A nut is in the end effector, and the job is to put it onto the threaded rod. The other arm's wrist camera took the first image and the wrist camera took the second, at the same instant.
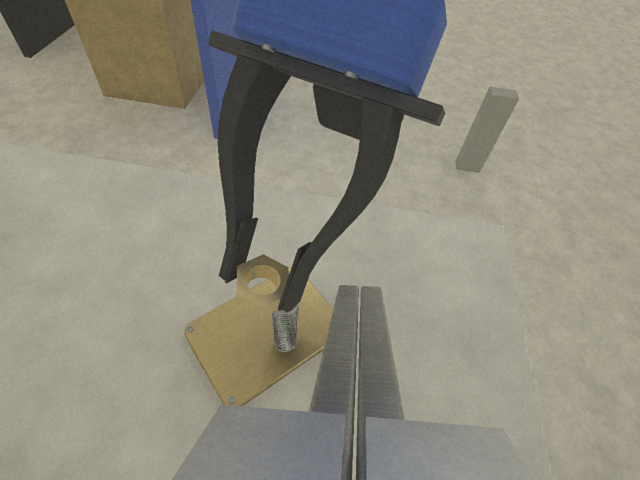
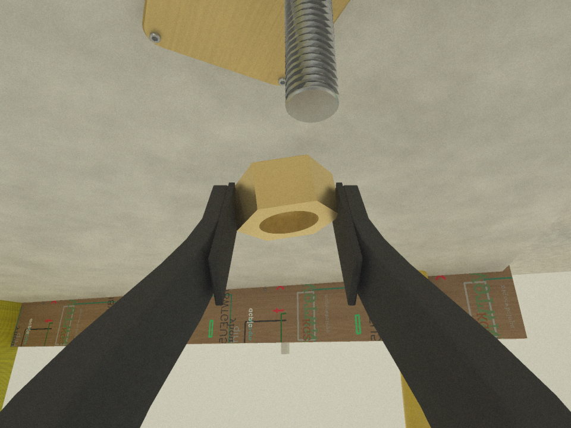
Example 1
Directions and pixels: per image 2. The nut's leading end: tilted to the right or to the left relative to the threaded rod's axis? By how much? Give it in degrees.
8.0° left
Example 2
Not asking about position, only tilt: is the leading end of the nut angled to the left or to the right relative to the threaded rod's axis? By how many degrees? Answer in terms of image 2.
8.0° left
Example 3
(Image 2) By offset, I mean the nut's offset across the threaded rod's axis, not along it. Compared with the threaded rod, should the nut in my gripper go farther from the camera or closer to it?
It should go closer to the camera.
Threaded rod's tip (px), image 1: [285, 301]
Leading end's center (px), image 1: [261, 291]
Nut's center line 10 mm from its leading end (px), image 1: [262, 282]
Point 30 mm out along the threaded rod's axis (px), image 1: [285, 272]
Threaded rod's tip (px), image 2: [312, 107]
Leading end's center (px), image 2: [282, 180]
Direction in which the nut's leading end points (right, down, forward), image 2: [-0.14, -0.92, 0.37]
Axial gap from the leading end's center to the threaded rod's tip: 18 mm
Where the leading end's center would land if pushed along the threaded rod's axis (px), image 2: [282, 128]
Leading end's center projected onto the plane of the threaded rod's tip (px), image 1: [262, 308]
